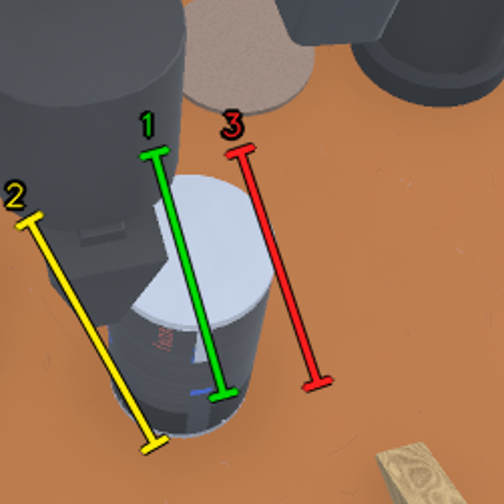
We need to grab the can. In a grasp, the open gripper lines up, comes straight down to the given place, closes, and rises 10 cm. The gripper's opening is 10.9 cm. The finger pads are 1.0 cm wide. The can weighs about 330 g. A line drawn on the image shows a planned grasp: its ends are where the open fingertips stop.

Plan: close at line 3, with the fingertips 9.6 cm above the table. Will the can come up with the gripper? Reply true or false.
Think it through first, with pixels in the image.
Open fingertips: [240, 151] and [317, 383]
Way in: clear.
The fingers overlap it by 2.6 cm from their tips.
They meet a corner or a slope.
That's too steep for friction to hold.
Answer: false
